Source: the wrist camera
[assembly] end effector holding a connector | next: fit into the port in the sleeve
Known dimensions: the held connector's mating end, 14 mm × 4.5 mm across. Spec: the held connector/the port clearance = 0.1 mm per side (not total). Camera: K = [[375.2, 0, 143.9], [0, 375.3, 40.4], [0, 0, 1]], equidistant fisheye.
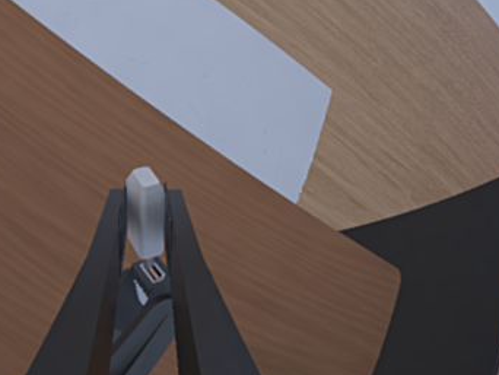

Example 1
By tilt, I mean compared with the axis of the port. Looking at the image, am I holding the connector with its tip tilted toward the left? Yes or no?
Yes
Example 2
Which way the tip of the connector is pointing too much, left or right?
It points too much to the left.
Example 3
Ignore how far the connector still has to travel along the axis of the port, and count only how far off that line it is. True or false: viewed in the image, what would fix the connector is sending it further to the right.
True
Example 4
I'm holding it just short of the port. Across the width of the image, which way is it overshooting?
To the left.
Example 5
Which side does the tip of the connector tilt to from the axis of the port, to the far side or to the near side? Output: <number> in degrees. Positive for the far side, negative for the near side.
17
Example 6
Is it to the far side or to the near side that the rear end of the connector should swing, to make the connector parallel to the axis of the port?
Far side
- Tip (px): (144,256)
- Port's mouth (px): (153,271)
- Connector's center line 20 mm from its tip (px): (145,226)
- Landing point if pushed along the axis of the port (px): (148,274)
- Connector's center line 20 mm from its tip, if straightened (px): (137,218)
